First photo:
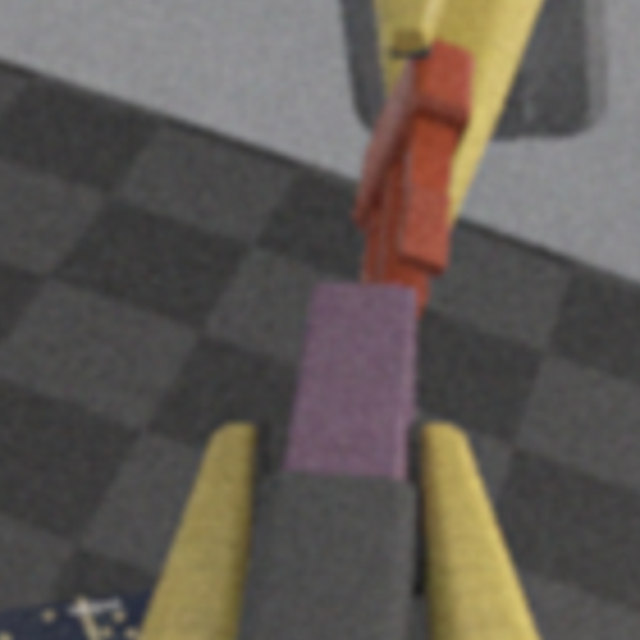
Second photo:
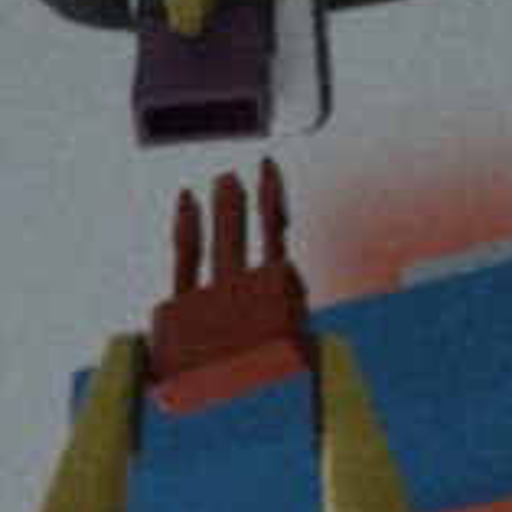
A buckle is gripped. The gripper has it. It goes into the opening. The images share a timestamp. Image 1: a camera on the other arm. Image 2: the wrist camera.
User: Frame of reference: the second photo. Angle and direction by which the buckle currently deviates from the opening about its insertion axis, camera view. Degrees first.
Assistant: 20° counterclockwise
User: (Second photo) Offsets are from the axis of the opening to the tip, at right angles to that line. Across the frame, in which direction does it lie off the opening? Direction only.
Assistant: right
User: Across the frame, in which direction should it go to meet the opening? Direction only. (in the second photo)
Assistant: left
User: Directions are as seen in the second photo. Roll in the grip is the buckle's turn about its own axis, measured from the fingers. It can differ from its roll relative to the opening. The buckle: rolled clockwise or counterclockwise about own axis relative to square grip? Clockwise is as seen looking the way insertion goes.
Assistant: counterclockwise
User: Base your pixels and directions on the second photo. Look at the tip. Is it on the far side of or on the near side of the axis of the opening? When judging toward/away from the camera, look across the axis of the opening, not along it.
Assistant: far side
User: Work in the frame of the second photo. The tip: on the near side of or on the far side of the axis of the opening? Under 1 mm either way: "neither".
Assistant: far side
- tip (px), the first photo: (397, 313)
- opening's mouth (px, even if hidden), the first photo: (364, 372)
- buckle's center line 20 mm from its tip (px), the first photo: (407, 210)
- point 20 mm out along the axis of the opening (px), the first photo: (378, 257)
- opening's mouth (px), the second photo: (200, 118)
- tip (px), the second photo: (230, 184)
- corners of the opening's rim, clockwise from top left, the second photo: (141, 106), (256, 96), (259, 130), (146, 140)
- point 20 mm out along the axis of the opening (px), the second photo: (197, 186)
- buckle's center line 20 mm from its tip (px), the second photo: (229, 263)
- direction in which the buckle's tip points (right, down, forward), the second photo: [-0.01, -0.70, 0.72]
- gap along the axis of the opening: 16.6 mm
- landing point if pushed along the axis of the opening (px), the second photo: (231, 128)
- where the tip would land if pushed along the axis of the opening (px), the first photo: (387, 411)
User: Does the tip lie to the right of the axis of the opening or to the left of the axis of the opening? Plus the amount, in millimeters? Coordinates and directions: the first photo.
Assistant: 2.7 mm right
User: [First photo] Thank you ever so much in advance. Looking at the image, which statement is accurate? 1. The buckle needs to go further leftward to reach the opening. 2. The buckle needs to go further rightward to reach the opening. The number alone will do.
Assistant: 1
